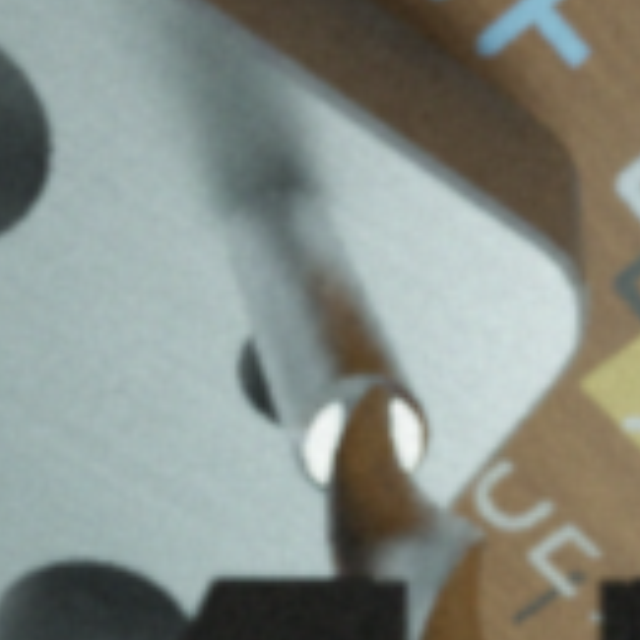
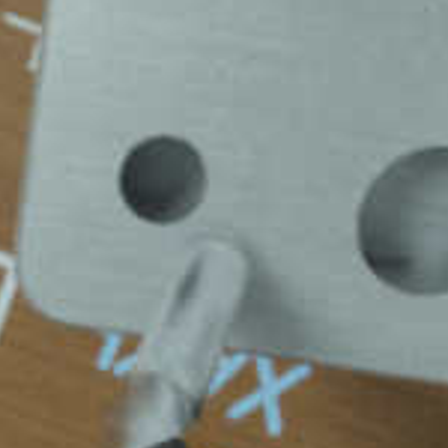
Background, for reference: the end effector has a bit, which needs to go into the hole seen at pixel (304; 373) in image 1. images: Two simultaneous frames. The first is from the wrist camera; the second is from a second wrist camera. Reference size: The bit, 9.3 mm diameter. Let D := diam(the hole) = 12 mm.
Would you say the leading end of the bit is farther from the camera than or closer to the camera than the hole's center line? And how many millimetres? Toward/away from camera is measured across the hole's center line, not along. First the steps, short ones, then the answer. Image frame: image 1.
Leading end at [279, 237], hole at [304, 373]
Gap along the axis ≈ 2.2 mm
Pushed straight in, it lands at [282, 227]
Its miss has a component of 134.5 px closer to the camera
Scale that way ≈ 10.44 px/mm
Offset = 134.5 / 10.44 = 12.9 mm
Answer: Closer, 12.9 mm
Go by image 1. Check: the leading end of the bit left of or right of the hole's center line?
Left
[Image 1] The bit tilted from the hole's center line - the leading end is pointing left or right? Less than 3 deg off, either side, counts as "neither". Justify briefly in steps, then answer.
Leading end at [279, 237]
50 mm back along its center line: [400, 534]
If it were straight, that would be at [176, 565]
The difference has a component of 207.7 px right
At about 16.82 px/mm, that's 207.7 / 16.82 = 12.3 mm
Its rear end leans asin(12.3 / 50) = 14° that way, so its leading end points left
Answer: Left
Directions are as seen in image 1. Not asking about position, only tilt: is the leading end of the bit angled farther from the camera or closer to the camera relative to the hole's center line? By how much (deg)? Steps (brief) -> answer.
Leading end at [279, 237]
50 mm back along its center line: [400, 534]
If it were straight, that would be at [176, 565]
The difference has a component of 69.8 px closer to the camera
At about 14.02 px/mm, that's 69.8 / 14.02 = 5.0 mm
Its rear end leans asin(5.0 / 50) = 6° that way, so its leading end points farther from the camera
Answer: Farther, 6 deg
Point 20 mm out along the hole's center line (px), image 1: [276, 489]
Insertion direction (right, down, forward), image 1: [0.00, -0.49, 0.87]
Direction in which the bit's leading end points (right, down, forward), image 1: [-0.27, -0.45, 0.85]
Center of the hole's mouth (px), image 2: [163, 180]
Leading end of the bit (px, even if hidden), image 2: [216, 270]
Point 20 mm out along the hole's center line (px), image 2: [167, 210]
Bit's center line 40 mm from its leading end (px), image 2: [155, 414]
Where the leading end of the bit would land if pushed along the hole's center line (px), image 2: [214, 266]
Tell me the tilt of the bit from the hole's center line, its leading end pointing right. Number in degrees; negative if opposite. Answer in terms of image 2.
13
